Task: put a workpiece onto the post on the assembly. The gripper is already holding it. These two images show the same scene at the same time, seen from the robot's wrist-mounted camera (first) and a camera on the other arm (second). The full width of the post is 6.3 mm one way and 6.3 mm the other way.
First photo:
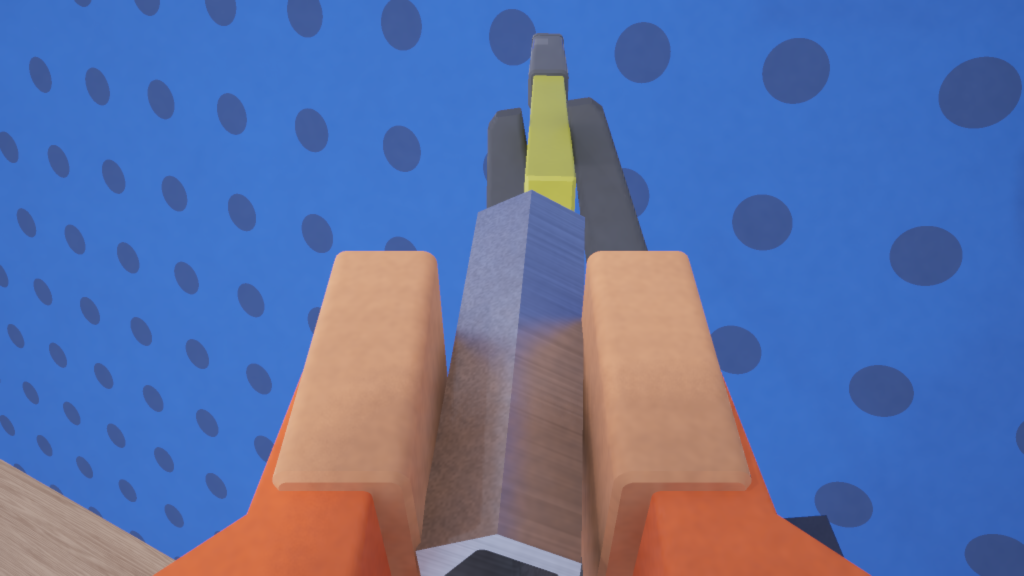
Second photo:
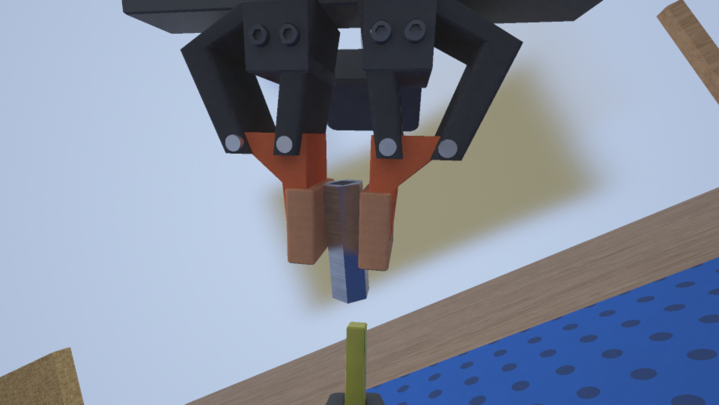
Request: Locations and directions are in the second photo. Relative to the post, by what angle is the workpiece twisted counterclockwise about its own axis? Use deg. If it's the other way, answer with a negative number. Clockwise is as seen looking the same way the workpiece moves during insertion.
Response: -31
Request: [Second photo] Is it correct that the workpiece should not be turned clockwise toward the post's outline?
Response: Yes
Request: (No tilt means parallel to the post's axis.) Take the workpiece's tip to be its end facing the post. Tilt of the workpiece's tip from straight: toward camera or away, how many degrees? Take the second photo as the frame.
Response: Away, 17°
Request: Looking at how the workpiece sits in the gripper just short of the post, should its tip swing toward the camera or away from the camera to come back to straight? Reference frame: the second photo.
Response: Its tip should swing 17° toward the camera.
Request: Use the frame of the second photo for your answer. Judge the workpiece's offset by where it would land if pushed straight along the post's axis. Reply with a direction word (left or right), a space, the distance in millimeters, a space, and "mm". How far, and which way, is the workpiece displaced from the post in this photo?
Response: left 2.2 mm
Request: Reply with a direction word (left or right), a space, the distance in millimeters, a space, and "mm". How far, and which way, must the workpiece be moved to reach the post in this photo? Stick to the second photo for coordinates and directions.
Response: right 2.2 mm
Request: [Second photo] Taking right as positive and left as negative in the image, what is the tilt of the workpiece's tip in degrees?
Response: 5°
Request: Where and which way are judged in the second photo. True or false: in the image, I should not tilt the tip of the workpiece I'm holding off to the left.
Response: False
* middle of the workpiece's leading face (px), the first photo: (530, 236)
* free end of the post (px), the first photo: (549, 201)
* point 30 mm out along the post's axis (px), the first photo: (551, 318)
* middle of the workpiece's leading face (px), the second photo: (351, 293)
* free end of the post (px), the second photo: (357, 324)
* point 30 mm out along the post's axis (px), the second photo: (358, 236)
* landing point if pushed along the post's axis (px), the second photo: (350, 324)
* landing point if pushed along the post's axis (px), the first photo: (532, 204)
